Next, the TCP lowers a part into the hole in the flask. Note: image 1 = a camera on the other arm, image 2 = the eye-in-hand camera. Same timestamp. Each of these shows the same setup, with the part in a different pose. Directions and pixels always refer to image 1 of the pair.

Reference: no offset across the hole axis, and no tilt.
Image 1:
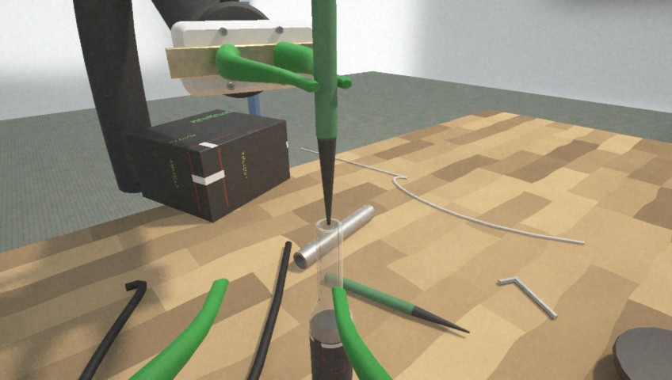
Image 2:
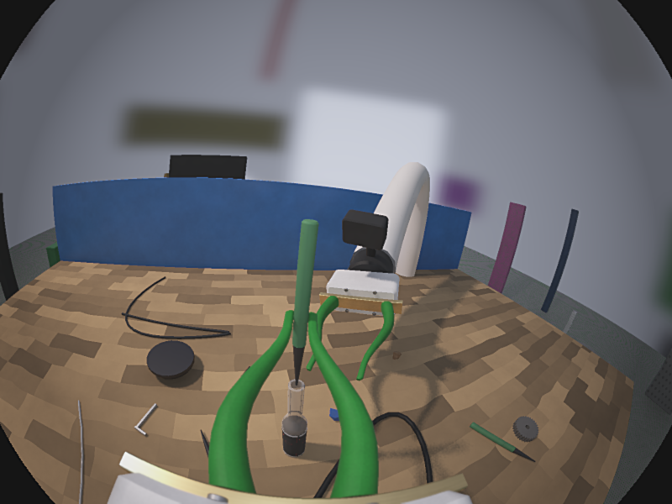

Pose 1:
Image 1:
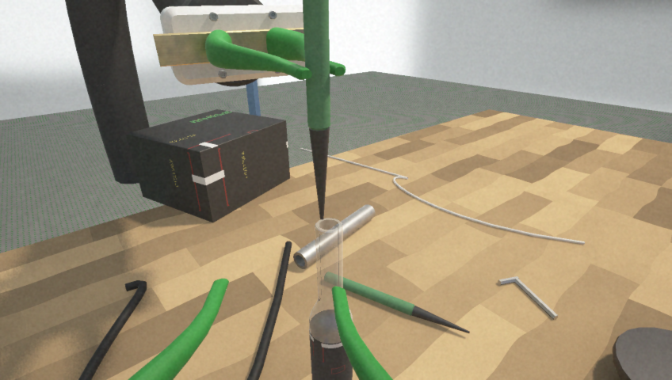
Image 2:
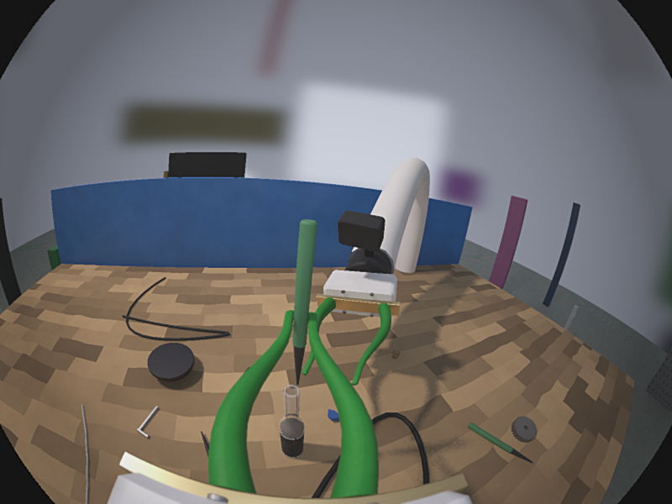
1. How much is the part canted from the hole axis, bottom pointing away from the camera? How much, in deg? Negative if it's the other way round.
0.9
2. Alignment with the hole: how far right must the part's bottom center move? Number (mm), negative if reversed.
3

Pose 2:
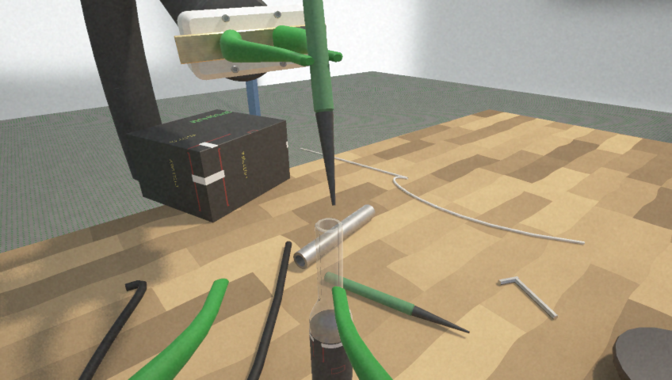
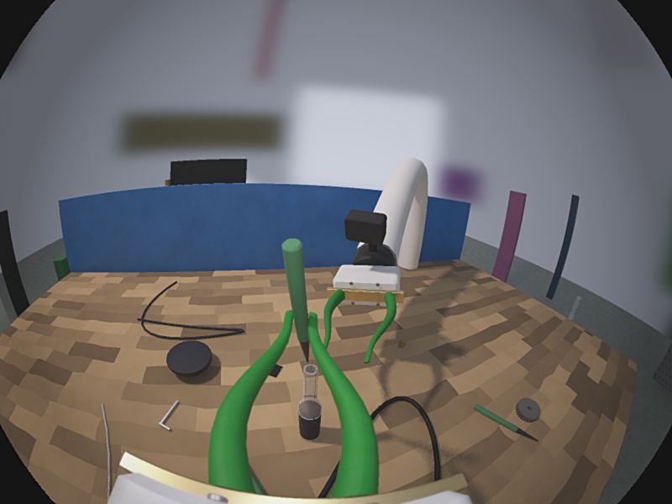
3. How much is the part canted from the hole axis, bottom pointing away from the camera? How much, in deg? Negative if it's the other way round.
-21.2
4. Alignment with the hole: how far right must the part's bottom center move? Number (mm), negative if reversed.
-2

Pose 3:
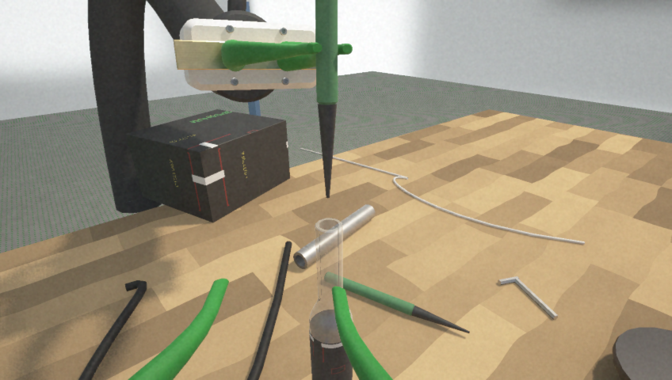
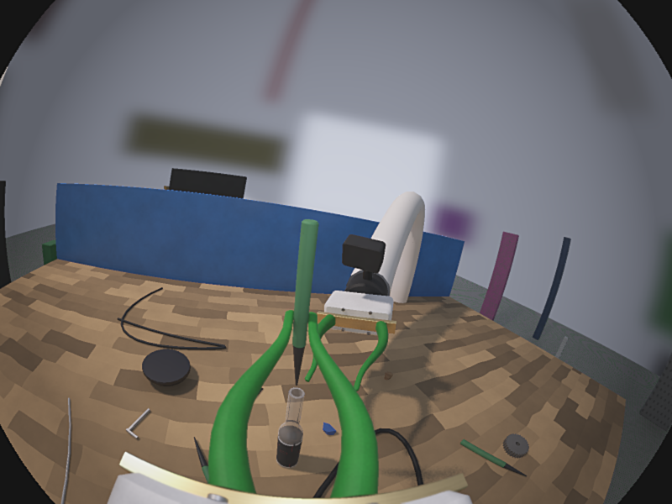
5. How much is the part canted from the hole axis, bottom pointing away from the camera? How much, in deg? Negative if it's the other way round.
-7.1
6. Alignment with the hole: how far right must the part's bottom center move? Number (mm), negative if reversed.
0

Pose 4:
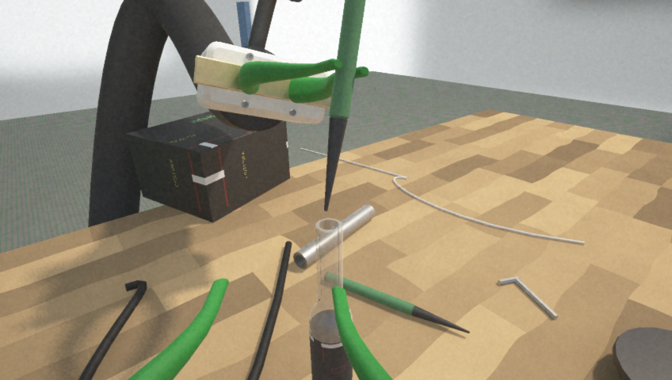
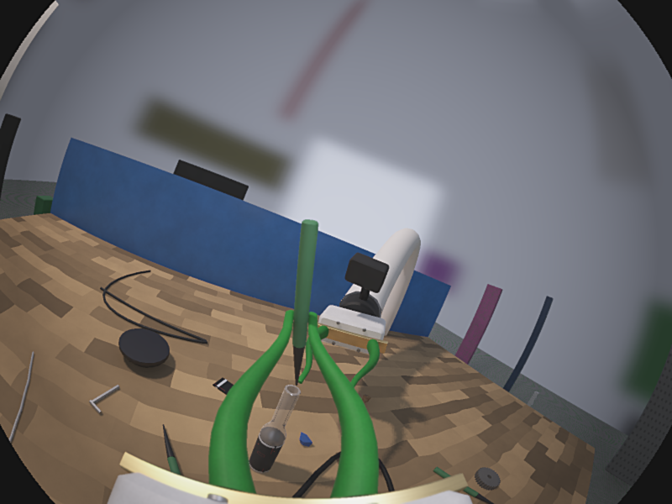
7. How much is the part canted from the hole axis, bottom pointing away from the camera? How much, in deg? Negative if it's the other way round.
-17.6
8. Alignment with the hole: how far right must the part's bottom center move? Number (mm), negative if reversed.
1

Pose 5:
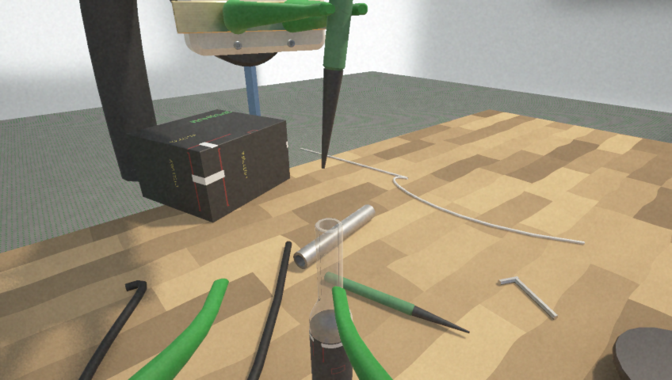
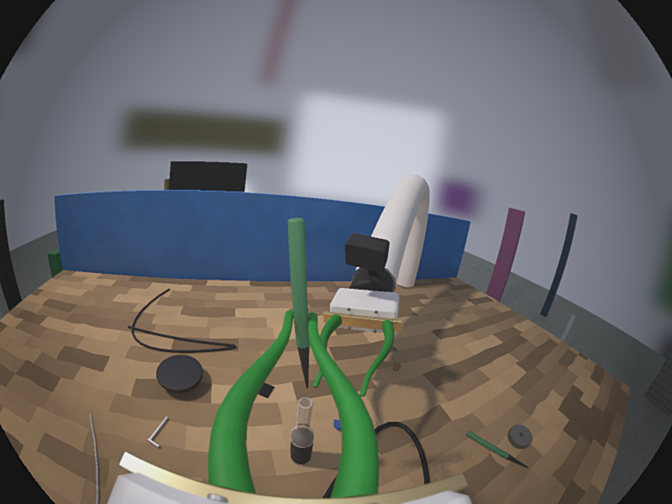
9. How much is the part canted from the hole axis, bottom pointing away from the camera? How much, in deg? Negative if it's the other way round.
-1.8
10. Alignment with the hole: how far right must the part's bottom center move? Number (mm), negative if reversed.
2
